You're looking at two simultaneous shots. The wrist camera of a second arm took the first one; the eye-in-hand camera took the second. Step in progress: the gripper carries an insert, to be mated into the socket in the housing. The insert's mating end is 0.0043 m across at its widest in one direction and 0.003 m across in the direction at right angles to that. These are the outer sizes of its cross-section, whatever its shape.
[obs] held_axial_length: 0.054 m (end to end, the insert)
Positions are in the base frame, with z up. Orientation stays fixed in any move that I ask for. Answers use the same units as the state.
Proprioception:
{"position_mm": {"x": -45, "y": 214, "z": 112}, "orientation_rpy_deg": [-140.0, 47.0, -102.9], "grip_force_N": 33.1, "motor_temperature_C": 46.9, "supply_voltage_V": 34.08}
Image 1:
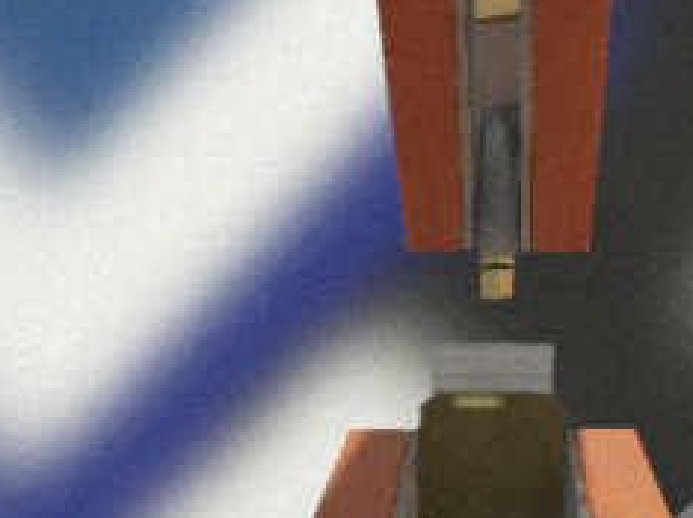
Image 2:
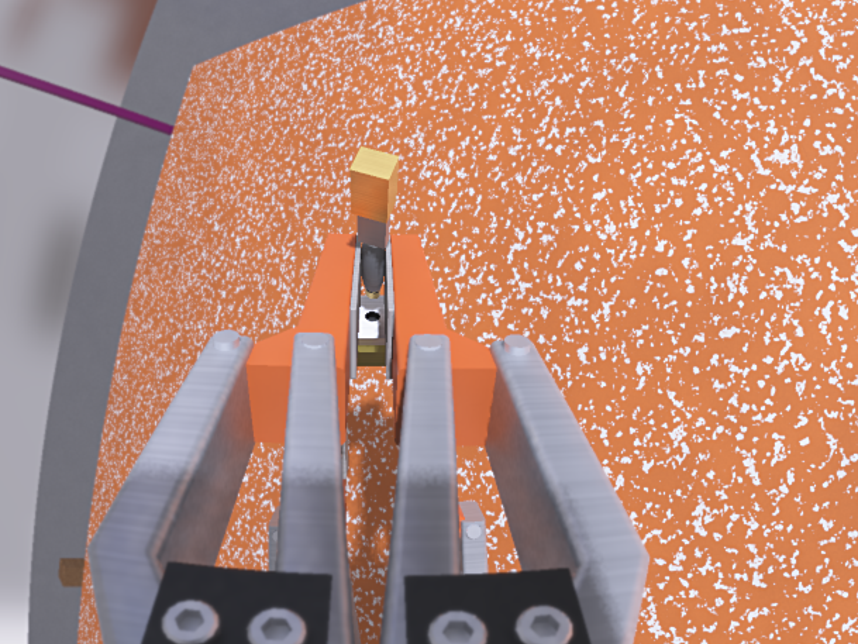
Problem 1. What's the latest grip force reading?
33.1 N
